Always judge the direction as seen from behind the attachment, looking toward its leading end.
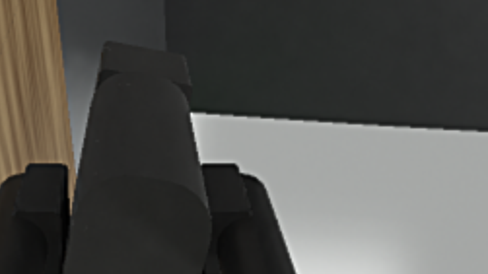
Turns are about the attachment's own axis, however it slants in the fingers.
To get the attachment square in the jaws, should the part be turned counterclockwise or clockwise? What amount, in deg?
11° counterclockwise

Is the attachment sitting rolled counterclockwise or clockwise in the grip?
Clockwise
